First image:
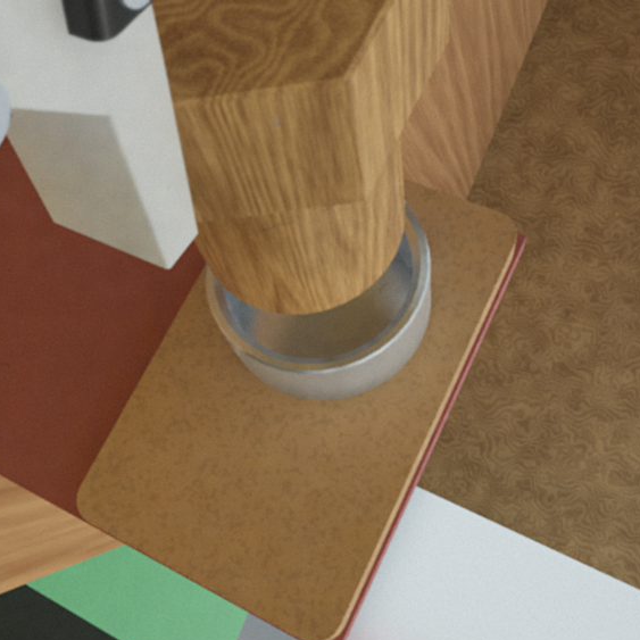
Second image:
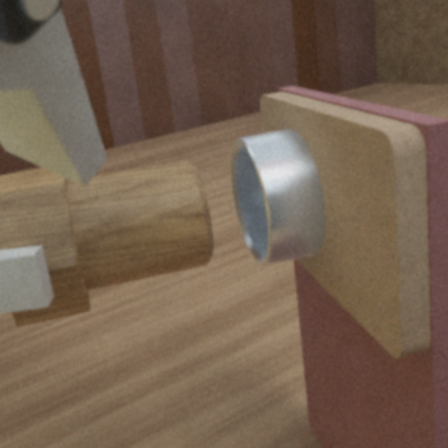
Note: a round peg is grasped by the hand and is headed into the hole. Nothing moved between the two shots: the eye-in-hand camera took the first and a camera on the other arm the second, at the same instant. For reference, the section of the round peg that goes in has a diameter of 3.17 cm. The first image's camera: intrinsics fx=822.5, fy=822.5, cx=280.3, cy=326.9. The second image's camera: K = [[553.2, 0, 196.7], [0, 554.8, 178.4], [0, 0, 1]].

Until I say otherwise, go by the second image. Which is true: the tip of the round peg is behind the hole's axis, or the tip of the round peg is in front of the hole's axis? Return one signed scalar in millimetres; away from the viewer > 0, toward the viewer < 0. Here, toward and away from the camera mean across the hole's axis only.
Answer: 0
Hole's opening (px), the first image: [314, 264]
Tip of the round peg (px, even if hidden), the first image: [302, 224]
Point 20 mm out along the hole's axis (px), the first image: [296, 207]
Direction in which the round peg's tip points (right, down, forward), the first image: [0.17, 0.36, 0.92]
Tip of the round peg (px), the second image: [201, 211]
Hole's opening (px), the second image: [248, 202]
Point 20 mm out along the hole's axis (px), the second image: [183, 215]
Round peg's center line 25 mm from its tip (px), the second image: [117, 227]
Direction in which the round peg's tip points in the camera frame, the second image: [0.97, -0.18, 0.16]
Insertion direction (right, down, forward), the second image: [0.97, -0.18, 0.17]
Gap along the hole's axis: 14 mm
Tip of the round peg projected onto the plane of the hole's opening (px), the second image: [248, 202]
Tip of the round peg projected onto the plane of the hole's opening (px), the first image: [314, 264]

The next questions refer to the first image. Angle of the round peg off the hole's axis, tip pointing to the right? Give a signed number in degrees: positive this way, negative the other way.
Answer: 0
